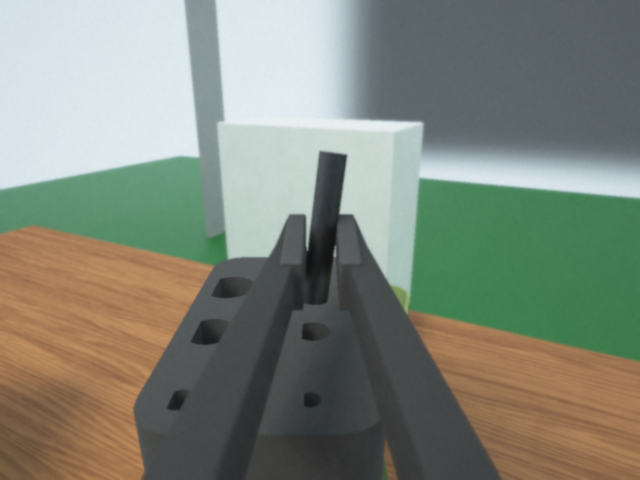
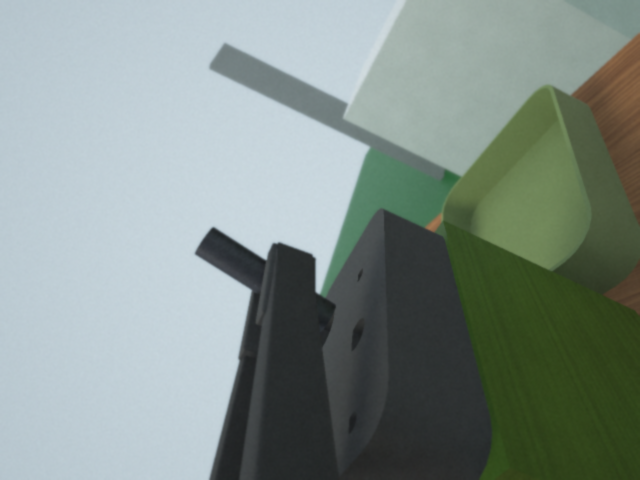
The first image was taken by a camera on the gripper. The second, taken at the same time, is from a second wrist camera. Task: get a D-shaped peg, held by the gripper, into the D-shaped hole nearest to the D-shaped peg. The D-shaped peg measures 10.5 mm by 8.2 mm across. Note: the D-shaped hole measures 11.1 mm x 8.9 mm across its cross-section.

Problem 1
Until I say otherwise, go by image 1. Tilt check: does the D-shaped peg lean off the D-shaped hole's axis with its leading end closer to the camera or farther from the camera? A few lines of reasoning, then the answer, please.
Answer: If it were straight, the D-shaped peg would be seen about 63° from end-on
It's seen about 69° from end-on
Its tail end leans 69 - 63 = 6° farther from the camera, so its leading end points closer to the camera
=> Closer
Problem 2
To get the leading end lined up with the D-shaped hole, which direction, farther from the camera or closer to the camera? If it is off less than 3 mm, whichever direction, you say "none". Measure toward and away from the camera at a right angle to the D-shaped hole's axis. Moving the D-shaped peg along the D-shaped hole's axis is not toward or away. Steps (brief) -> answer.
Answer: Image 1: leading end at (311, 298), D-shaped hole at (312, 331)
Image 2: leading end at (326, 318), D-shaped hole at (356, 334)
Let g be the gap along the axis, d the offset away from image 1's camera, and s the offset to the right in image 1
s ≈ -0.4 mm
In image 1 it looks 10.0 mm out along the axis: 0.86 g + 0.52 d = 10.0
In image 2 it looks -1.1 mm across the axis (down is positive): -0.63 d - 0.78 s = -1.1
Solving: g = 10.3 mm, d = 2.2 mm
=> none
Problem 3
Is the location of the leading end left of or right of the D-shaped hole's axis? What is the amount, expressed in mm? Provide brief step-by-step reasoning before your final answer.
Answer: Leading end at (311, 298), D-shaped hole at (312, 331)
Gap along the axis ≈ 10.3 mm
Pushed straight in, it lands at (311, 327)
Its miss has a component of 1.2 px left
Scale that way ≈ 3.15 px/mm
Offset = 1.2 / 3.15 = 0.4 mm
=> 0.4 mm left
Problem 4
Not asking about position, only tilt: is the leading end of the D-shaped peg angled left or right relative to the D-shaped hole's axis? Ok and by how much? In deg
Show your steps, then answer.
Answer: Leading end at (311, 298)
30 mm back along its center line: (323, 203)
If it were straight, that would be at (310, 204)
The difference has a component of 12.9 px right
At about 3.44 px/mm, that's 12.9 / 3.44 = 3.8 mm
Its tail end leans asin(3.8 / 30) = 7° that way, so its leading end points left
=> 7° left
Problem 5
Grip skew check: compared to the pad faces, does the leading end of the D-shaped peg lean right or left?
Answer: Left
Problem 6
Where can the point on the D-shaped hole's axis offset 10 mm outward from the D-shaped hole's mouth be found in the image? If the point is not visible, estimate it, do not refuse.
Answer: (312, 302)
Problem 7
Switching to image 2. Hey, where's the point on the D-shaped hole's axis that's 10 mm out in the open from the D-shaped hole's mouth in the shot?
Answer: (327, 322)
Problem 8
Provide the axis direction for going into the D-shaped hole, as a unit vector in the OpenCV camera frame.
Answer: [0.91, 0.40, 0.14]
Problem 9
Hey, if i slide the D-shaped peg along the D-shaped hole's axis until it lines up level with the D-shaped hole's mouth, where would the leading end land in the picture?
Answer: (356, 330)
